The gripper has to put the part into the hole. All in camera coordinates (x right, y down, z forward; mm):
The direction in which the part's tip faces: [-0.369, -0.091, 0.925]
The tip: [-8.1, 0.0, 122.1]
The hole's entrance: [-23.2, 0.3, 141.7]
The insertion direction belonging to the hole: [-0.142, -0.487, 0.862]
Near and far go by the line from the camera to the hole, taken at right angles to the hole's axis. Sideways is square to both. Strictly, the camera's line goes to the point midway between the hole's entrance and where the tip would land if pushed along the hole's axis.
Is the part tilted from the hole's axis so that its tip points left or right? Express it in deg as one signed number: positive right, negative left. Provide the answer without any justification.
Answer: -14
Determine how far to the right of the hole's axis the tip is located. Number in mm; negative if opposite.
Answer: 12.6
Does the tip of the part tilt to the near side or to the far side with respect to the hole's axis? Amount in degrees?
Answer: far side, 23 deg
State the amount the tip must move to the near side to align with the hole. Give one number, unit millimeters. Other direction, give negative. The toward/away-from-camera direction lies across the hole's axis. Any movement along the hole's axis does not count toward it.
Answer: -9.8
